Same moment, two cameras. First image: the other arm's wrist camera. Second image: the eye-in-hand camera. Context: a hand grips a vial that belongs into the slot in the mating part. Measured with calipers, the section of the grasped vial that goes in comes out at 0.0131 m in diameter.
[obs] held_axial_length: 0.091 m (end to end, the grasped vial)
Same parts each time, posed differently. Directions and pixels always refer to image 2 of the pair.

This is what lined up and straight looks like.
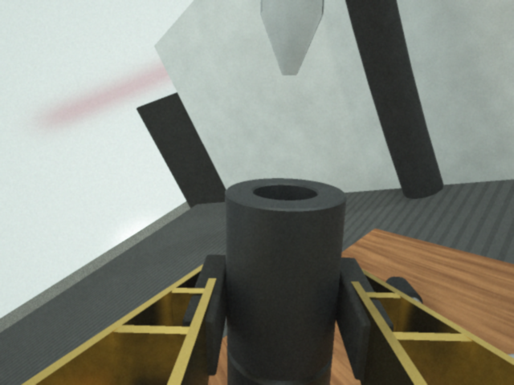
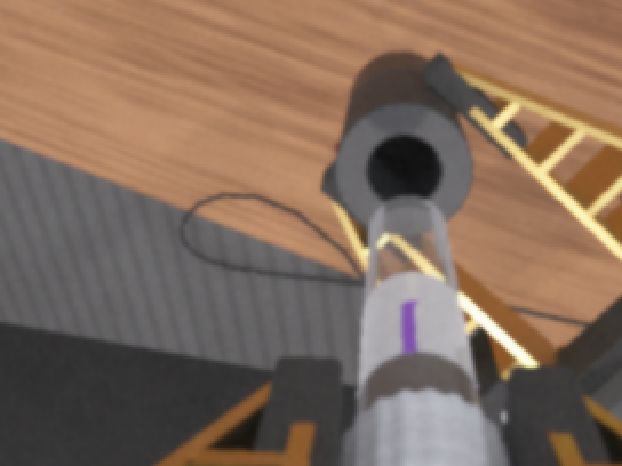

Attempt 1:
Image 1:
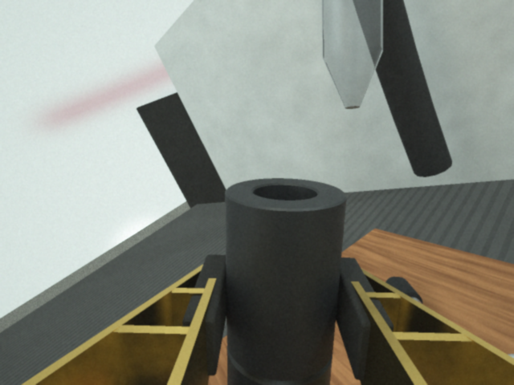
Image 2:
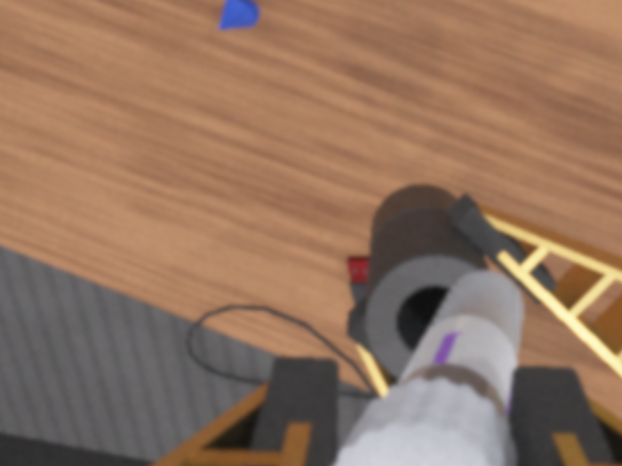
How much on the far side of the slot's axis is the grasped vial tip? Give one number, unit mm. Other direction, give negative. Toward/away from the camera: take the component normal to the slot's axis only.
-9.9
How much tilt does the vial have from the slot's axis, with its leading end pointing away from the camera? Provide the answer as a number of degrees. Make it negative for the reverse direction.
9
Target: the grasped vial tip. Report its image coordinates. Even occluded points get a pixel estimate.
[489, 294]

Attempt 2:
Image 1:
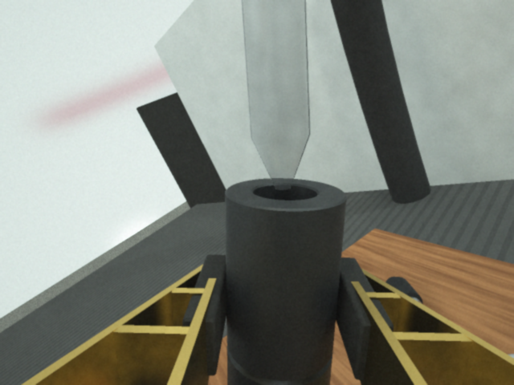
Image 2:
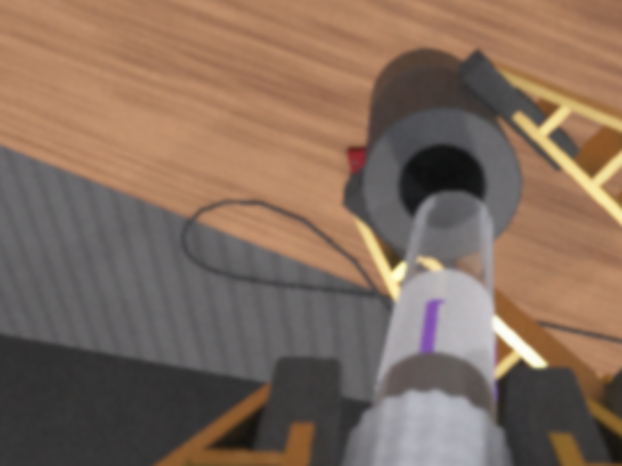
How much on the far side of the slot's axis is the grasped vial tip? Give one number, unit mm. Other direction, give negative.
3.6
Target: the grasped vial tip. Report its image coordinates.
[455, 205]

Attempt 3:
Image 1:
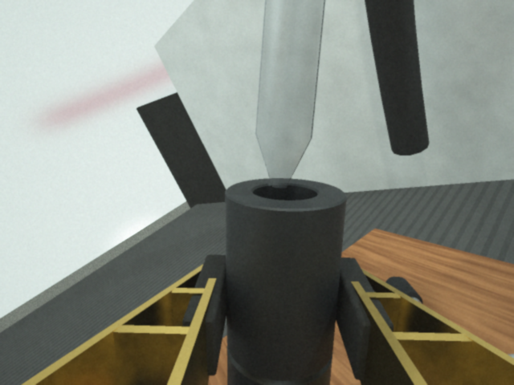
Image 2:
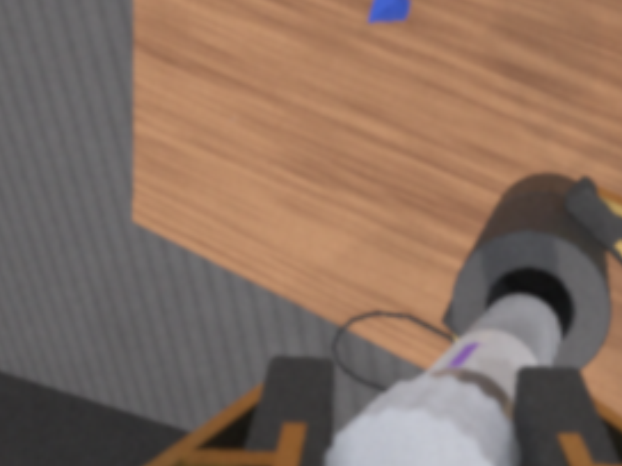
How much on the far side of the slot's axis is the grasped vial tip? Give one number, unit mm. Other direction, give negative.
2.0
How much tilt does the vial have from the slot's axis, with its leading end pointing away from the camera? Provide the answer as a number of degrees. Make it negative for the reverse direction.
7
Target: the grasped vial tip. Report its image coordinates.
[528, 322]

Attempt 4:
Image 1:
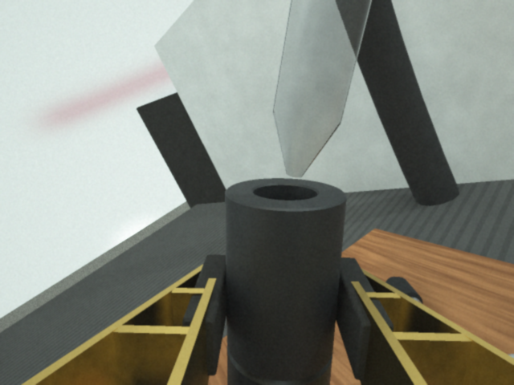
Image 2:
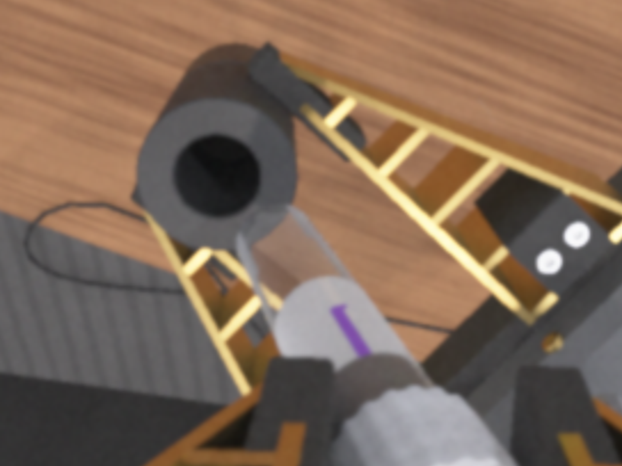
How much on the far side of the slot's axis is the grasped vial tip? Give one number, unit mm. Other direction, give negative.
5.0
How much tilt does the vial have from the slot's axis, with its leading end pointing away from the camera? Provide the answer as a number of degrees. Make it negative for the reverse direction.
2
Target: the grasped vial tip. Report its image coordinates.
[263, 220]

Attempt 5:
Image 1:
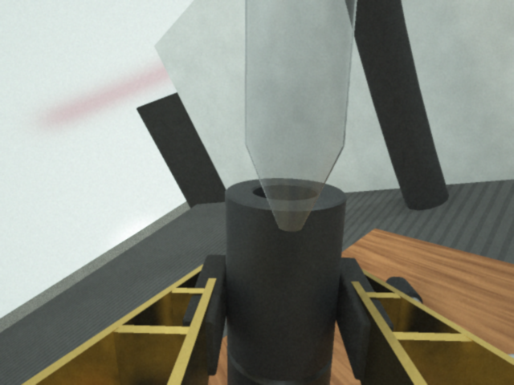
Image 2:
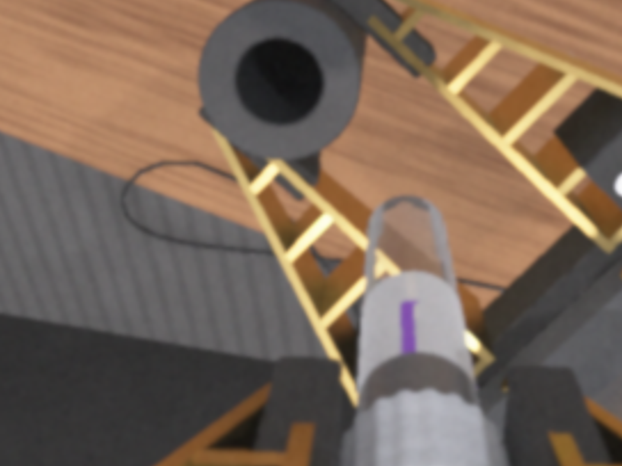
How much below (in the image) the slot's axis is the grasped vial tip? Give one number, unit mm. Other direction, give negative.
22.6
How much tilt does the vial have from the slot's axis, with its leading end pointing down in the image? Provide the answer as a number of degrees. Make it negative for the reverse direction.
0
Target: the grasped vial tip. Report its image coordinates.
[405, 210]
